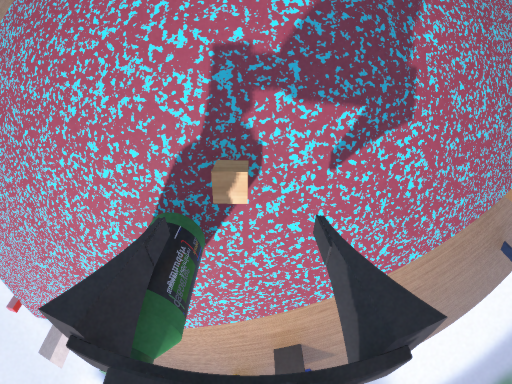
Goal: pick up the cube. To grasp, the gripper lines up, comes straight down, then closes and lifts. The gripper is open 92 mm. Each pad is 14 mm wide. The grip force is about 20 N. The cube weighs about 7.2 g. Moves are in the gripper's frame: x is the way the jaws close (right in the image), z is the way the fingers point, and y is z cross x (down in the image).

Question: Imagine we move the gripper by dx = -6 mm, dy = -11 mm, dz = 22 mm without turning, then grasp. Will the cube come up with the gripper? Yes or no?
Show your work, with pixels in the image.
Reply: Open fingertips: (166, 194) and (298, 191)
Their height above the table: 20 mm
Way in: clear.
The fingers overlap it by 3 mm from their tips.
Width at the pads: 22 mm
Once gripped, the pads press on it head-on.
Weight: about 7.2 g
Center of mass: (231, 181), 6 mm horizontally from the middle of where it's gripped
The pads can hold that.
Answer: Yes
